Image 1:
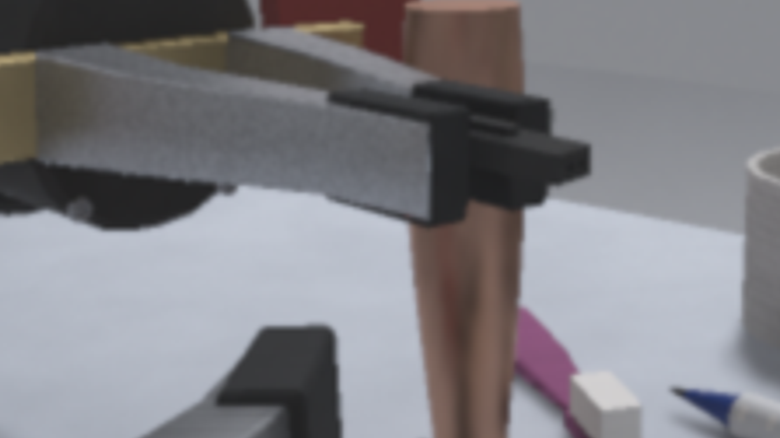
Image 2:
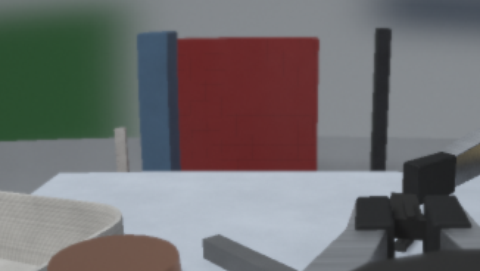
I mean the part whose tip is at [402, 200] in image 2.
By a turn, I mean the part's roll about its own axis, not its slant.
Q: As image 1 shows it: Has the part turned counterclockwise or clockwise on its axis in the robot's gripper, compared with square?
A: Counterclockwise

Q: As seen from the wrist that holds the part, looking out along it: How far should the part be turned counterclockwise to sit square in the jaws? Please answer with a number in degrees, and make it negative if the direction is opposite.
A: 6.4

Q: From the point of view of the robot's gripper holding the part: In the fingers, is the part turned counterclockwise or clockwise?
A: Clockwise

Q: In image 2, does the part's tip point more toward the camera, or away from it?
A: Away
